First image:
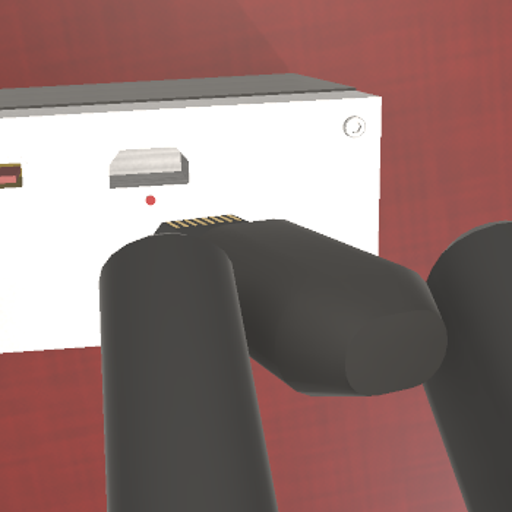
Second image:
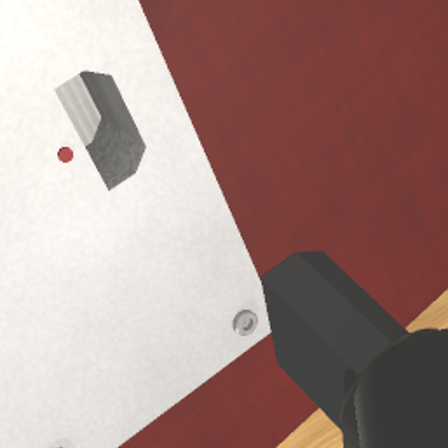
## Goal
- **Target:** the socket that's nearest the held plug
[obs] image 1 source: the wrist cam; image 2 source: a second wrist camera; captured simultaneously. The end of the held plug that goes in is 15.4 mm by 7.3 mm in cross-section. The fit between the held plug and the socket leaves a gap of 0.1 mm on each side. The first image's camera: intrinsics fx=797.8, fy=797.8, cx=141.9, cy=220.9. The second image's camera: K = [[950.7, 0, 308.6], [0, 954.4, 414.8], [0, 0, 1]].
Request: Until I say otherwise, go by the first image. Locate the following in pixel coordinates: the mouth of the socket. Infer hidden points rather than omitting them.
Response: (148, 167)
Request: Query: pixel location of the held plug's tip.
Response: (196, 242)
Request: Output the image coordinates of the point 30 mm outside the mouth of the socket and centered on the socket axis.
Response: (162, 199)
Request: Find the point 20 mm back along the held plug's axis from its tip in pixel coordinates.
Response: (270, 283)
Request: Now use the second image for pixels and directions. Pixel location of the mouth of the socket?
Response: (106, 127)
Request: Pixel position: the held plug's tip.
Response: (296, 301)
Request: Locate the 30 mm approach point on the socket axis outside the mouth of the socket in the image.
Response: (223, 205)
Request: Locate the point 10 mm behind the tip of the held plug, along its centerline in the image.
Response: (360, 365)
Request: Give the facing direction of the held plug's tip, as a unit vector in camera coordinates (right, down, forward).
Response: [-0.63, -0.66, 0.40]
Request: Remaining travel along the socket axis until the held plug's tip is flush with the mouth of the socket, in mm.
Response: 46.3 mm
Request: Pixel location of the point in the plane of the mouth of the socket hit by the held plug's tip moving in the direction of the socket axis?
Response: (99, 159)
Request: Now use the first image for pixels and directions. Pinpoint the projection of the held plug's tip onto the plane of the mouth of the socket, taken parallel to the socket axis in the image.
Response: (165, 180)
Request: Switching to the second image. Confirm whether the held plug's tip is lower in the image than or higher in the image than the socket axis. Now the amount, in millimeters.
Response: 4.0 mm lower
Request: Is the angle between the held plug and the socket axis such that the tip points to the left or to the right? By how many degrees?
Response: 6 deg left
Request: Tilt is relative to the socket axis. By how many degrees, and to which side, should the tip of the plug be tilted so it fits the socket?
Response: 6° to the right
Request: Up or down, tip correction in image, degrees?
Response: Down 17°
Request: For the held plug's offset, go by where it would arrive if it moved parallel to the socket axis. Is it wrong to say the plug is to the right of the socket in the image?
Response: Yes
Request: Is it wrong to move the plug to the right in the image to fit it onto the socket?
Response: No
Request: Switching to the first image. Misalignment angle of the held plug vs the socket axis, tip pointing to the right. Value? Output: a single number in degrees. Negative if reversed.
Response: -18
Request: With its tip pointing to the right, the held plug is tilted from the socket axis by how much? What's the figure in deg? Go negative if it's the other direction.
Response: -18
